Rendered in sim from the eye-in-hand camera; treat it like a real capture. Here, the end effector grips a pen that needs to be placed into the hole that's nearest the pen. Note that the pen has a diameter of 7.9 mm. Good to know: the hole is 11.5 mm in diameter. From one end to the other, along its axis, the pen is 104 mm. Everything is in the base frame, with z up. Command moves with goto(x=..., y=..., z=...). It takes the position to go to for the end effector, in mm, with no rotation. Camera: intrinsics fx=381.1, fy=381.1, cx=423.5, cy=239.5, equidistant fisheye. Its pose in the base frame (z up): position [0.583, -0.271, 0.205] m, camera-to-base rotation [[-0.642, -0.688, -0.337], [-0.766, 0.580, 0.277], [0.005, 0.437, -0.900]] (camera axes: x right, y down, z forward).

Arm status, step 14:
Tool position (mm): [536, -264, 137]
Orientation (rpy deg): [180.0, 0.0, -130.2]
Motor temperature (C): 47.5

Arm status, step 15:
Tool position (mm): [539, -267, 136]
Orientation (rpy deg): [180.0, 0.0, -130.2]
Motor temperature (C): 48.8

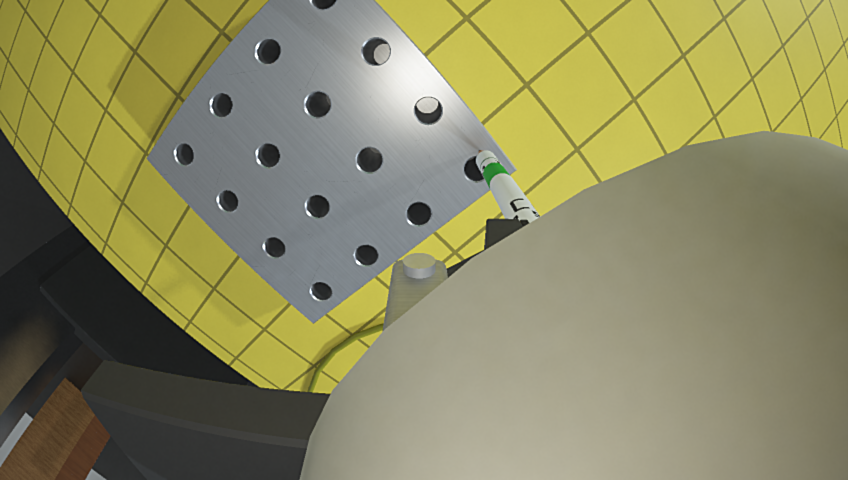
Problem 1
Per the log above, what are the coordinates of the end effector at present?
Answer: [539, -267, 136]

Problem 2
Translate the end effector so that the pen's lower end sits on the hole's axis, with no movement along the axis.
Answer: goto(x=533, y=-261, z=136)

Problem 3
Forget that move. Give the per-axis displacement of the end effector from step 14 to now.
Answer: [3, -3, -1]

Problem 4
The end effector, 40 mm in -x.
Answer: goto(x=499, y=-267, z=136)
